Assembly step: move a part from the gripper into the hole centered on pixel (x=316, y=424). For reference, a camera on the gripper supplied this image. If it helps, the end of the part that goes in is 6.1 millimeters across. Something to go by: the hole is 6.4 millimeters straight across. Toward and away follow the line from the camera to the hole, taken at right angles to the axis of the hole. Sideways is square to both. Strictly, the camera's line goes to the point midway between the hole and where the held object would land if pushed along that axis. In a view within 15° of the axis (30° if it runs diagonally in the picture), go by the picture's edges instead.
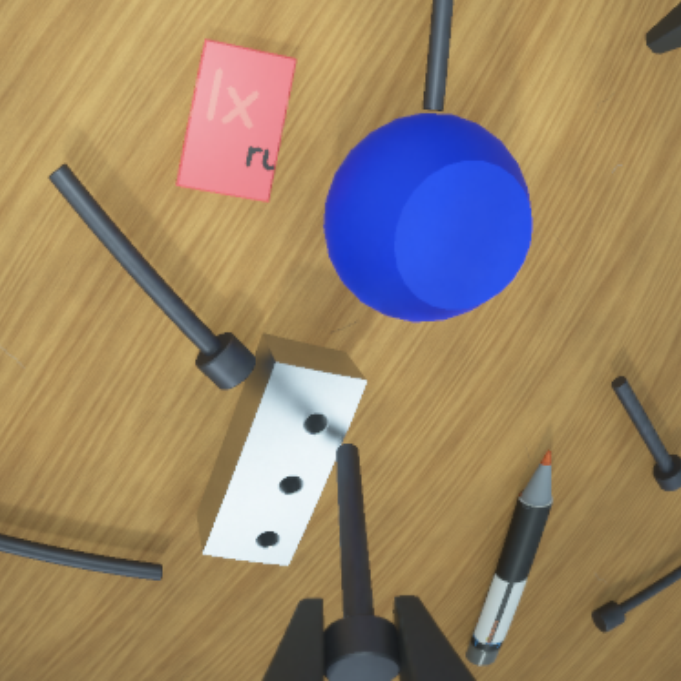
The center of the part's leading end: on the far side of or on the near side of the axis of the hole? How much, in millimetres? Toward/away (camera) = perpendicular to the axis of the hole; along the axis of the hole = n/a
9.9 mm to the far side
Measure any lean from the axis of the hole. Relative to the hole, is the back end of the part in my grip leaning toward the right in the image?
No
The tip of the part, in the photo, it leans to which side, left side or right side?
right
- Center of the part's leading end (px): [347, 451]
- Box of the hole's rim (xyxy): [304, 414, 327, 433]
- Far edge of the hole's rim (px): [320, 432]
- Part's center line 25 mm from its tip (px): [351, 510]
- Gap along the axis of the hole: 4.4 mm
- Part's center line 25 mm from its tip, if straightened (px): [377, 501]
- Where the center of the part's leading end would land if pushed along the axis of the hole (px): [342, 443]
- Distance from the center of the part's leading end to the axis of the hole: 10.7 mm
